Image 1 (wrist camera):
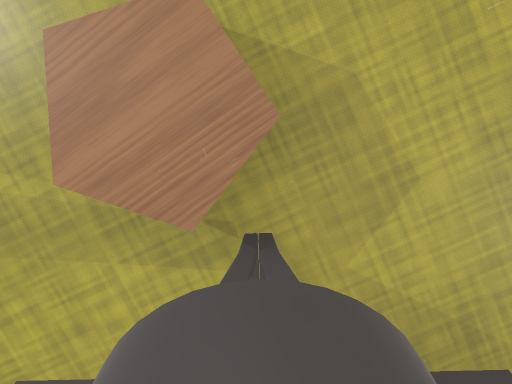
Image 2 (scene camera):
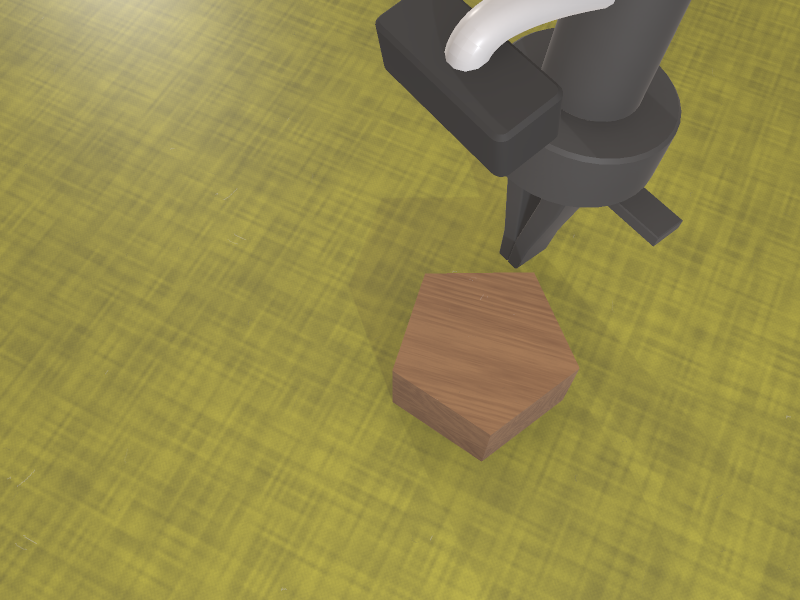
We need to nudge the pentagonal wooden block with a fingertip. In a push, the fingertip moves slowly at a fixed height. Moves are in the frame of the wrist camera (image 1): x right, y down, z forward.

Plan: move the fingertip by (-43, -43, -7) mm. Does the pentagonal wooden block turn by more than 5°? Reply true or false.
true
